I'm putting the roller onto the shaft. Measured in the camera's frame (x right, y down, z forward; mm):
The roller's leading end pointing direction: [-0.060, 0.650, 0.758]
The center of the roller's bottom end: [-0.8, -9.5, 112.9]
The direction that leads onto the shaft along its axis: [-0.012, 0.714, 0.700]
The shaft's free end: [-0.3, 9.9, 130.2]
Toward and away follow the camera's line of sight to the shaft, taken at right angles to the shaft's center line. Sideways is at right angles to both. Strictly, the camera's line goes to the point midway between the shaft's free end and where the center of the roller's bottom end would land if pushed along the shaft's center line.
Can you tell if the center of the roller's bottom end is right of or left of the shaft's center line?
Left
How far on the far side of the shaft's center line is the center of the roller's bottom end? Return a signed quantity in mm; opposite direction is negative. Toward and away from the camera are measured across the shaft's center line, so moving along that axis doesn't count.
1.2
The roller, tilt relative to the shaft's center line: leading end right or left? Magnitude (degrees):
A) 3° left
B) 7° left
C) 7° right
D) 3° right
A
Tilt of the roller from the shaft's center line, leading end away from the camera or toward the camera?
Away
